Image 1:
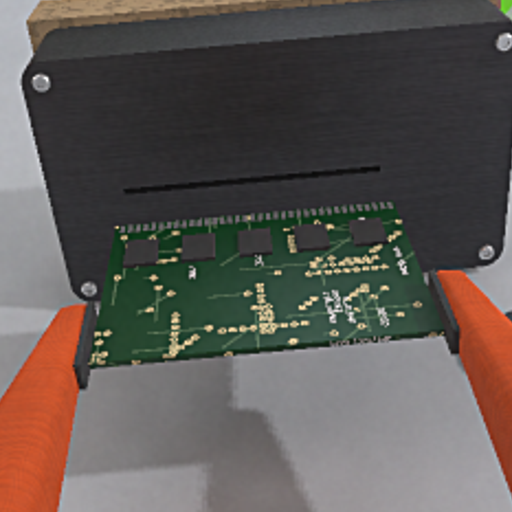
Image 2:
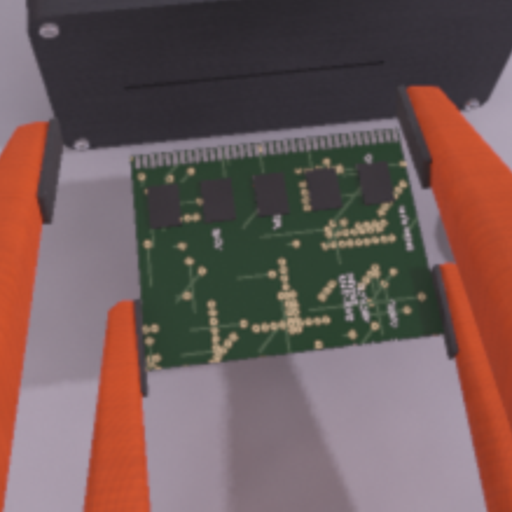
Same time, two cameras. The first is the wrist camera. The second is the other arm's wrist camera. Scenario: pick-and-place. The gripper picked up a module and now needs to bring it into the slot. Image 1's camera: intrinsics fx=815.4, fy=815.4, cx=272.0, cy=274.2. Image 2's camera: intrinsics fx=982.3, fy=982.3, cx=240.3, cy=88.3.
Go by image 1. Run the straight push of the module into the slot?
Yes. It's lined up and straight, so slide it straight in.
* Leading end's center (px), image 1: [255, 216]
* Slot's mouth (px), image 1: [252, 180]
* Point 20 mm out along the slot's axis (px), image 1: [255, 213]
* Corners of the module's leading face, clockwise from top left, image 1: [121, 225], [387, 201], [387, 206], [122, 230]
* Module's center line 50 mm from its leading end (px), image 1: [265, 329]
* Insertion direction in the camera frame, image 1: [-0.06, -0.54, 0.84]
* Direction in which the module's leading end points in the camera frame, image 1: [-0.06, -0.54, 0.84]
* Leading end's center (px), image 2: [265, 142]
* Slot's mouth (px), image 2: [255, 75]
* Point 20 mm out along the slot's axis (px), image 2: [264, 138]
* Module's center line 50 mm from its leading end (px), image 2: [292, 324]
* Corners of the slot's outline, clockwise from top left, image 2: [128, 86], [379, 61], [378, 64], [129, 89]
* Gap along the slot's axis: 21 mm
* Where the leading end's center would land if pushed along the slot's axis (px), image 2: [255, 75]
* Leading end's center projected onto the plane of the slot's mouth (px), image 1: [252, 180]
